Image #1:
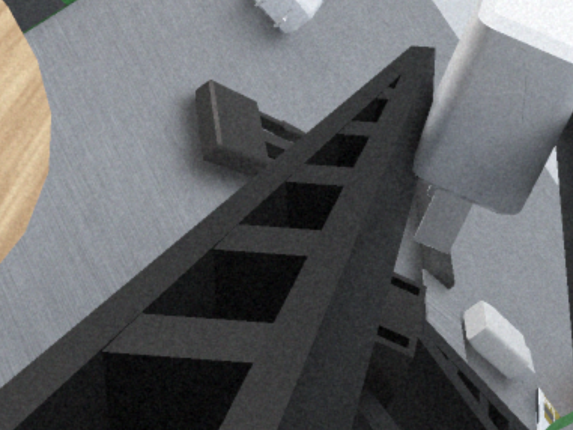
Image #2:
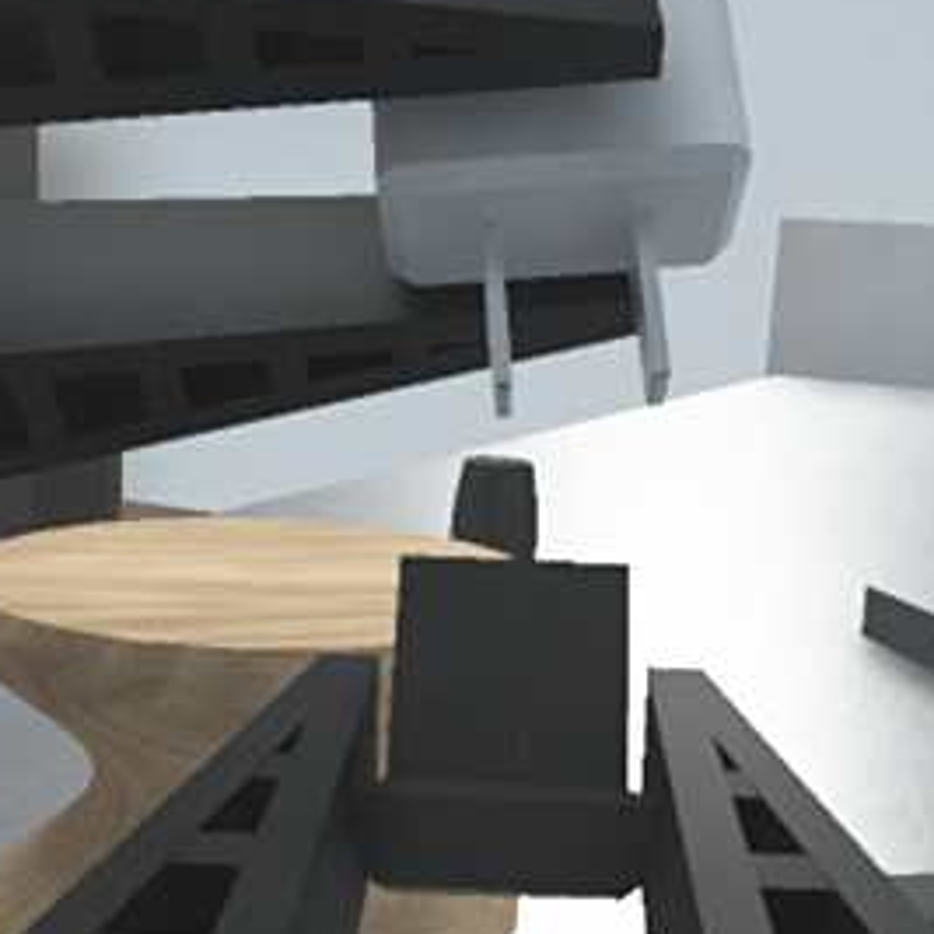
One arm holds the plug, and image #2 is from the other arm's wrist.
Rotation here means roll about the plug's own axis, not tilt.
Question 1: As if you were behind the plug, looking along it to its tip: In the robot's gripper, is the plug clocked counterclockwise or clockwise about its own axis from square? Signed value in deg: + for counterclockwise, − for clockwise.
-1.3
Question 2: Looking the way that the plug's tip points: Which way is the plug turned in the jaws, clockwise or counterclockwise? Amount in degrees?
Clockwise, 1.3°
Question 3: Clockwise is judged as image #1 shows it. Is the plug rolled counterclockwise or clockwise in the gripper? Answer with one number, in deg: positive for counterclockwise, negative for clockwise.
-1.3
